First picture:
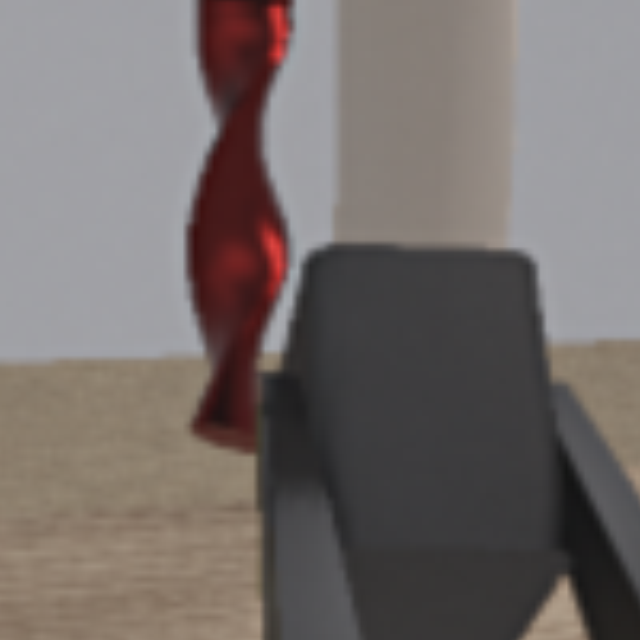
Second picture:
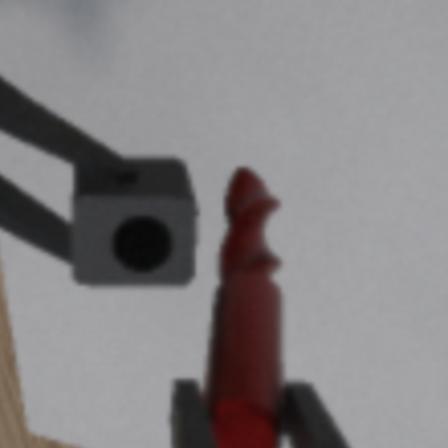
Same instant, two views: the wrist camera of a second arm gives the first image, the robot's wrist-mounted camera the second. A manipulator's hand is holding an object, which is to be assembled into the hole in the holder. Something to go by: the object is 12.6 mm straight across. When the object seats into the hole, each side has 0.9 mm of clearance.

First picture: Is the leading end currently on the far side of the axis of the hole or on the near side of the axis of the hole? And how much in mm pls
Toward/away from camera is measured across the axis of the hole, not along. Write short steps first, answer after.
The first picture: leading end at (232, 440), hole at (400, 337)
The second picture: leading end at (253, 188), hole at (142, 244)
Let g be the gap along the axis, d the offset away from the first picture's camera, and s the offset to the right in the first picture
s ≈ -18.2 mm
In the first picture it looks -10.1 mm out along the axis: 0.86 g - 0.52 d - 0.03 s = -10.1
In the second picture it looks 26.6 mm across the axis (right is positive): 0.95 d - 0.3 s = 26.6
Solving: g = 1.1 mm, d = 22.3 mm
So: Far side, 22.3 mm
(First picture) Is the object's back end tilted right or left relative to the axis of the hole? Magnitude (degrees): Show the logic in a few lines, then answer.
Leading end at (232, 440)
50 mm back along its center line: (243, 59)
If it were straight, that would be at (225, 93)
The difference has a component of 21.2 px right
At about 7.92 px/mm, that's 21.2 / 7.92 = 2.7 mm
Its back end leans asin(2.7 / 50) = 3° that way, so its leading end points left
So: Right, 3°
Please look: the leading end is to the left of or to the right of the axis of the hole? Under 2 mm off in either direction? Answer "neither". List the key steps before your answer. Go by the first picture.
Leading end at (232, 440), hole at (400, 337)
Gap along the axis ≈ 0.9 mm
Pushed straight in, it lands at (232, 448)
Its miss has a component of 171.8 px left
Scale that way ≈ 9.43 px/mm
Offset = 171.8 / 9.43 = 18.2 mm
So: Left
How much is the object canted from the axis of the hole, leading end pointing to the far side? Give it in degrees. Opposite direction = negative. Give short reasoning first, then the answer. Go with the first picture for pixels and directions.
Leading end at (232, 440)
50 mm back along its center line: (243, 59)
If it were straight, that would be at (225, 93)
The difference has a component of 36.1 px to the near side
At about 5.09 px/mm, that's 36.1 / 5.09 = 7.1 mm
Its back end leans asin(7.1 / 50) = 8° that way, so its leading end points to the far side
So: 8
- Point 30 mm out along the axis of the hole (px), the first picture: (380, 104)
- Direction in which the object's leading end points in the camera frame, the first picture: [-0.06, 0.89, -0.44]
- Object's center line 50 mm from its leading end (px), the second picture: (249, 282)
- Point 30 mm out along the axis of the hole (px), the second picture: (148, 298)
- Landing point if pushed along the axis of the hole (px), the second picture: (253, 187)
